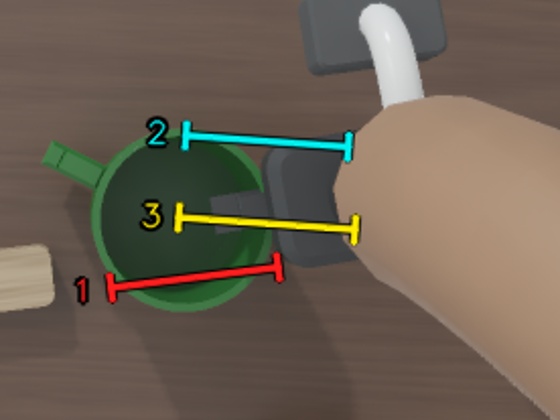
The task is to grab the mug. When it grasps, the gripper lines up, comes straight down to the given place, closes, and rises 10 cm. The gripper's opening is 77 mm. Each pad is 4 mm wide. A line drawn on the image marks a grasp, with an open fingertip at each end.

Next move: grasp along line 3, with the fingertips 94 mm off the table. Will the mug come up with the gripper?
No.
